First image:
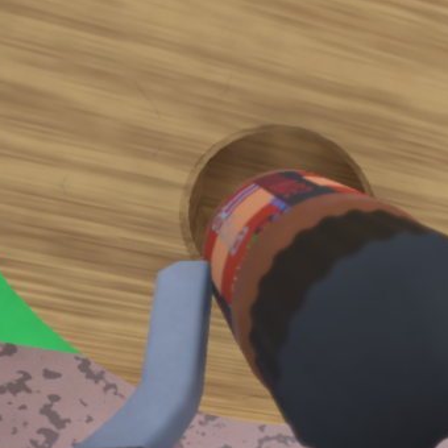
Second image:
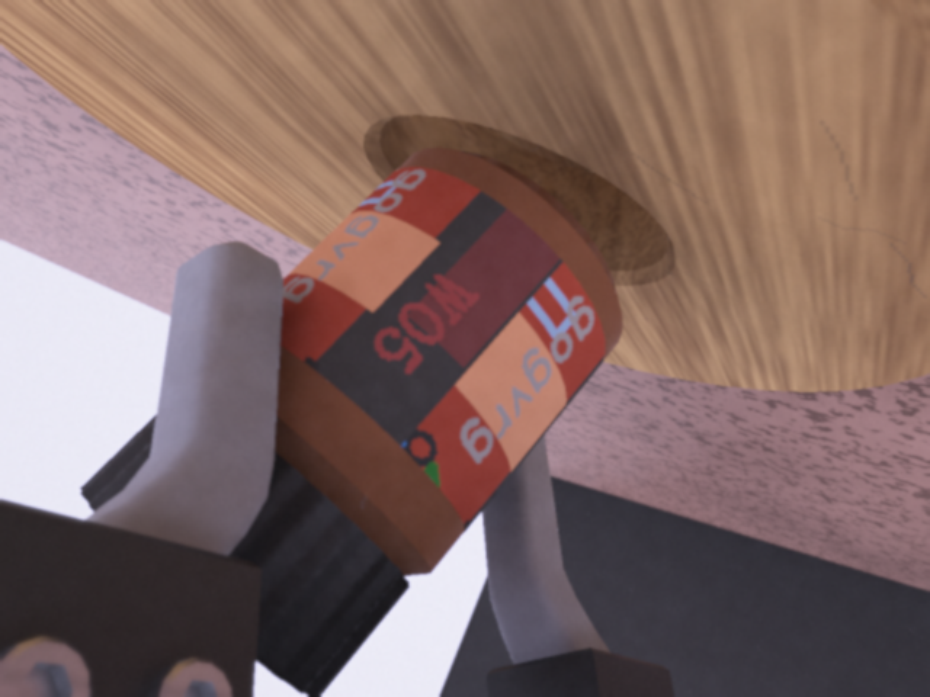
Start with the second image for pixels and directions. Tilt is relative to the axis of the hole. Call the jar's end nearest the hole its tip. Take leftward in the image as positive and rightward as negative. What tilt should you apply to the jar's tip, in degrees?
17.7°

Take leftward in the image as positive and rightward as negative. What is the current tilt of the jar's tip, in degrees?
-17.7°

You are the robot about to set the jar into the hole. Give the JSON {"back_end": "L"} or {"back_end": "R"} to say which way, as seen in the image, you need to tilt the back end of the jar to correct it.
{"back_end": "R"}

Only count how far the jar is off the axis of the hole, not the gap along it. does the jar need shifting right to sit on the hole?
no

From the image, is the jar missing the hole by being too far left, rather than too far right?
No

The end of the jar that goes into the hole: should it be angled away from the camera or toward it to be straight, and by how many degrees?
Toward the camera, 10.1°

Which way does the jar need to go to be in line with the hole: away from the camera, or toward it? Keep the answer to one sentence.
It needs to go away from the camera.

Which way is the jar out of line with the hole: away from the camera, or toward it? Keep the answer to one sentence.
It is out of line toward the camera.
